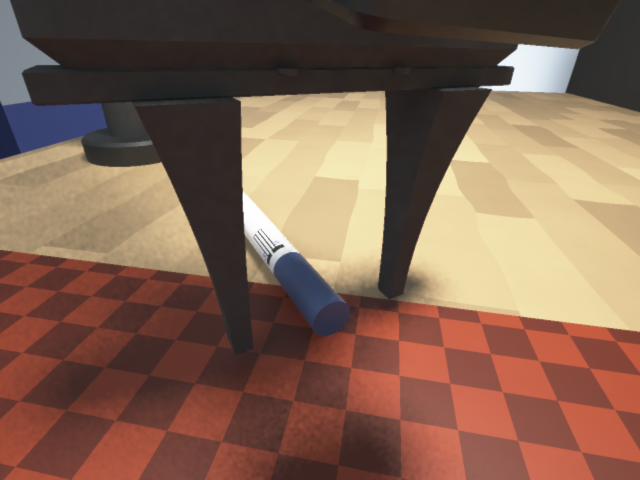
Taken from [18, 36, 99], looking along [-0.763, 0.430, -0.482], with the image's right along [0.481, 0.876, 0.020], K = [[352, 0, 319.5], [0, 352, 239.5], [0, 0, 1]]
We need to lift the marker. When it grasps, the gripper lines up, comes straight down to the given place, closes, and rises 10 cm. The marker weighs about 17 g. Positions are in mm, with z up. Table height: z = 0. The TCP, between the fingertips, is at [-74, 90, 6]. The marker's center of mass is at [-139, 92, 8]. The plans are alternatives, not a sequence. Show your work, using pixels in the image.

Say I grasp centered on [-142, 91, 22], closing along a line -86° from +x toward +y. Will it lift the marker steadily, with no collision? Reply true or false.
Open fingertips: [204, 226] and [311, 201]
Their height above the table: 22 mm
Way in: clear.
Between the pads: nothing. They close 6 mm short of it.
Answer: false

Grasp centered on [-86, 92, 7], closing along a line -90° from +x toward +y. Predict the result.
Open fingertips: [244, 318] and [372, 277]
Their height above the table: 7 mm
Way in: clear.
The fingers overlap it by 9 mm from their tips.
Width at the pads: 15 mm
Once gripped, the pads press on it head-on.
Weight: about 17 g
Center of mass: [267, 239], 53 mm horizontally from the middle of where it's gripped
The pads can hold that.
Answer: It's held firmly, and lifts cleanly.

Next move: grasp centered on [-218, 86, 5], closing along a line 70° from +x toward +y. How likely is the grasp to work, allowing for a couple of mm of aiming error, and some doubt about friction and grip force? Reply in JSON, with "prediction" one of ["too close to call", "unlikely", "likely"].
Open fingertips: [173, 198] and [261, 194]
Their height above the table: 5 mm
Way in: clear.
The fingers overlap it by 9 mm from their tips.
They only catch its edge, so the first finger pushes it aside.
Answer: {"prediction": "unlikely"}

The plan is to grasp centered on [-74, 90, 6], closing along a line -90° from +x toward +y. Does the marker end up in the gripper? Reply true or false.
Open fingertips: [249, 341] and [383, 294]
Their height above the table: 6 mm
Way in: clear.
The fingers overlap it by 10 mm from their tips.
Width at the pads: 15 mm
Once gripped, the pads press on it head-on.
Weight: about 17 g
Center of mass: [267, 239], 64 mm horizontally from the middle of where it's gripped
The pads can hold that.
Answer: true

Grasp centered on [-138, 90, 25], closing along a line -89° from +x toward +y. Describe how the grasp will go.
Open fingertips: [203, 224] and [315, 201]
Their height above the table: 25 mm
Way in: clear.
Between the pads: nothing. They close 9 mm short of it.
Answer: The fingers miss it, and close on air.
